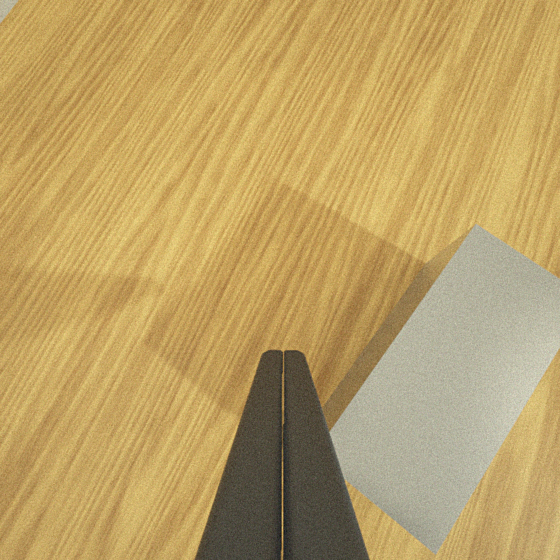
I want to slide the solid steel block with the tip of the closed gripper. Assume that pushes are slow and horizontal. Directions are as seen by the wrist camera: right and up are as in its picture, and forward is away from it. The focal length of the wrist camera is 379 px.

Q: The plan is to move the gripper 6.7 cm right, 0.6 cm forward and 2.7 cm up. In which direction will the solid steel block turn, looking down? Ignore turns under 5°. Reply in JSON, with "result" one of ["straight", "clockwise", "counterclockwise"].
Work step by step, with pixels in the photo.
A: The push goes from (283, 354) to (492, 265).
In the photo, it goes mostly right.
The center of mass is at (429, 372). Projected to the push's height, it's at (448, 372).
The push's line passes above the center of mass.
Pushing right, above the center of mass, turns it clockwise.
Answer: {"result": "clockwise"}

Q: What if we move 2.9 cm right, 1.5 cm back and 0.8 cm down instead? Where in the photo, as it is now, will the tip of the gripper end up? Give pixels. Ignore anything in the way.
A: (396, 397)

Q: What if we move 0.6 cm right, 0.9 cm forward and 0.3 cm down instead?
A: (300, 359)

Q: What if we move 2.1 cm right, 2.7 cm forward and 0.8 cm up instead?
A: (337, 317)

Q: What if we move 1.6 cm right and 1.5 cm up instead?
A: (334, 304)

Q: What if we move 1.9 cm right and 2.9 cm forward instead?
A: (332, 340)
